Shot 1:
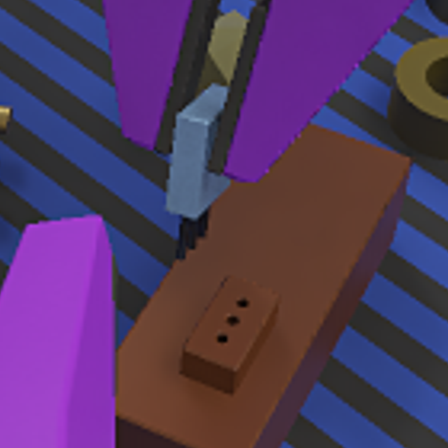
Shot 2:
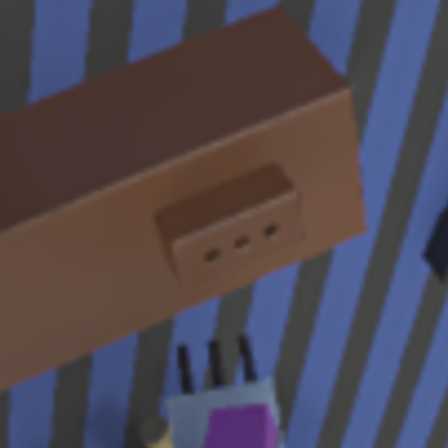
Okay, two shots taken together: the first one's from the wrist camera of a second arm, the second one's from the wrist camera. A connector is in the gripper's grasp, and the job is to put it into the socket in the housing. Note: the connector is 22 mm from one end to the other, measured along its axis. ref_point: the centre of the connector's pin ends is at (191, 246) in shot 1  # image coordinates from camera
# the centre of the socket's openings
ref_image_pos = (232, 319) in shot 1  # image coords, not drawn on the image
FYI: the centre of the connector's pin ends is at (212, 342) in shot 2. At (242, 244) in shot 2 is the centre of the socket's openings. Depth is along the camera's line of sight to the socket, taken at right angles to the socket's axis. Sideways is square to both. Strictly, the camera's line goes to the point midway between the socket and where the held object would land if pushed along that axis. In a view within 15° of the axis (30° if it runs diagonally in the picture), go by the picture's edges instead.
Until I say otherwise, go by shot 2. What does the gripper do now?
Swing the connector's rear end 18° right, pivoting on its tip. Move the connector 8.5 mm right and 7.8 mm closer to the camera. Then guide it straight in.
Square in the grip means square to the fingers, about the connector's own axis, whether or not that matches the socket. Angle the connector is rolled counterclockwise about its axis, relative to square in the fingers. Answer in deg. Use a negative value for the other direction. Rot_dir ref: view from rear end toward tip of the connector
-4
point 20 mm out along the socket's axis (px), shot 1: (246, 218)
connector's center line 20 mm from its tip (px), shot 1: (209, 114)
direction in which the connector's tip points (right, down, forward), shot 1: [-0.07, 0.81, 0.58]
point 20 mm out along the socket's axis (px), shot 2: (323, 369)
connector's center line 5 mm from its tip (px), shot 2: (218, 379)
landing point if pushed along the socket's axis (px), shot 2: (201, 323)
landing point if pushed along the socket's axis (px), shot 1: (189, 262)
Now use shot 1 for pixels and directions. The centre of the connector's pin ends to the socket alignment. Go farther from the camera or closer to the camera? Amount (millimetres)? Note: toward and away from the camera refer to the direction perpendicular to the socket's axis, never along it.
closer, 9.4 mm
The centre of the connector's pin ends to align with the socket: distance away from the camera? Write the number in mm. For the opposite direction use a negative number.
-9.4
